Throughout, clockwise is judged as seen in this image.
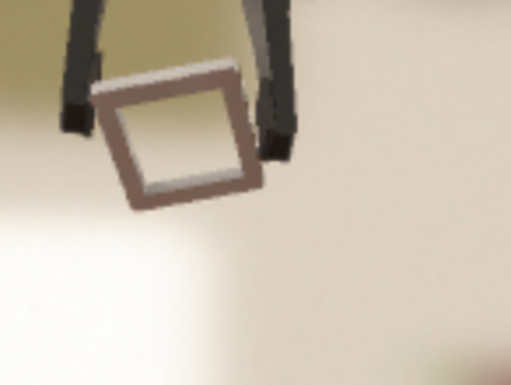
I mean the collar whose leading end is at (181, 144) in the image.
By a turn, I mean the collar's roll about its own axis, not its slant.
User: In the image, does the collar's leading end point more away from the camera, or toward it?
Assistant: Toward
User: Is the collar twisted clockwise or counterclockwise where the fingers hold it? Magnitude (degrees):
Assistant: Counterclockwise, 22°
